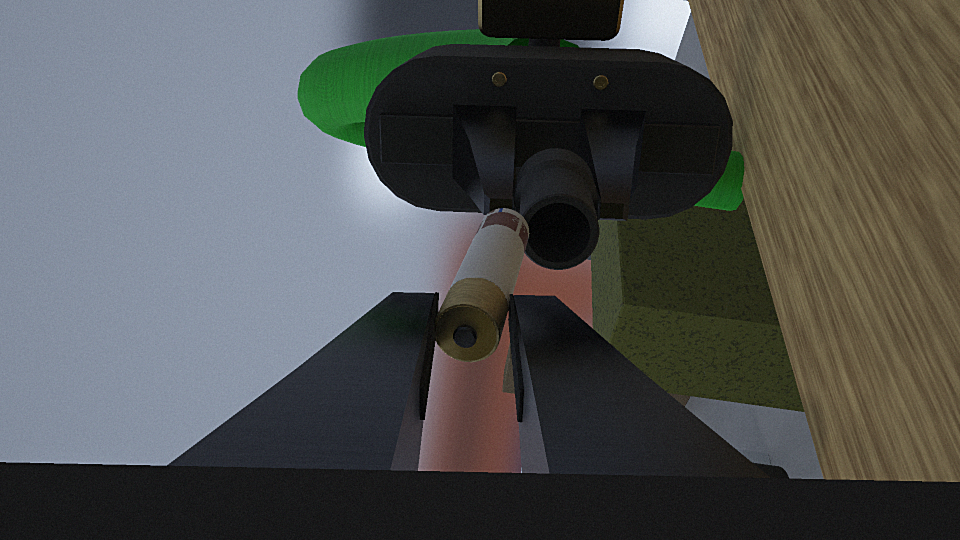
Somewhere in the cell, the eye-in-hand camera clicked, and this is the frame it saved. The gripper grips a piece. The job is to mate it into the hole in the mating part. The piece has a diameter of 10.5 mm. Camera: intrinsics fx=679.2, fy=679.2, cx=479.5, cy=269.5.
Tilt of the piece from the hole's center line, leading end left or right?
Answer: Right

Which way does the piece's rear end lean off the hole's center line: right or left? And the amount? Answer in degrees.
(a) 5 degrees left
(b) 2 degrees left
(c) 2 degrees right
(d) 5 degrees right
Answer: a

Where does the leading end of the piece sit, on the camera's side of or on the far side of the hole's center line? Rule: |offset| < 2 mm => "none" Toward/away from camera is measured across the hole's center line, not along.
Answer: none

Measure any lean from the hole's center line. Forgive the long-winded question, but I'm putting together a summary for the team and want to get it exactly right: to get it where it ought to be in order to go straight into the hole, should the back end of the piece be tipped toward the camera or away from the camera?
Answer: Toward

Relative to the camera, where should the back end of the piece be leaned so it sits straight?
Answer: Toward the camera

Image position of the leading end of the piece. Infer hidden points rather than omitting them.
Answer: [504, 231]

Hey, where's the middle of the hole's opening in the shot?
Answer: [558, 233]

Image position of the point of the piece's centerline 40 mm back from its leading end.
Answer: [470, 321]

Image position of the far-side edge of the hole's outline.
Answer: [557, 262]

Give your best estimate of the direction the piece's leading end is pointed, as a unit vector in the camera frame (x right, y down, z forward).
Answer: [0.17, -0.41, 0.90]

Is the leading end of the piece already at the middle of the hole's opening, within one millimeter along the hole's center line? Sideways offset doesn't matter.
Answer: Yes

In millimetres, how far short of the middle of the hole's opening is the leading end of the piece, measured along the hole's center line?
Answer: 0.6 mm

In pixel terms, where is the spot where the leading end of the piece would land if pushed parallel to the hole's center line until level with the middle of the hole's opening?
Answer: [504, 230]

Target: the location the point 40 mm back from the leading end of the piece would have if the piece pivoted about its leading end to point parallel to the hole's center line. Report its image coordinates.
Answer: [492, 315]
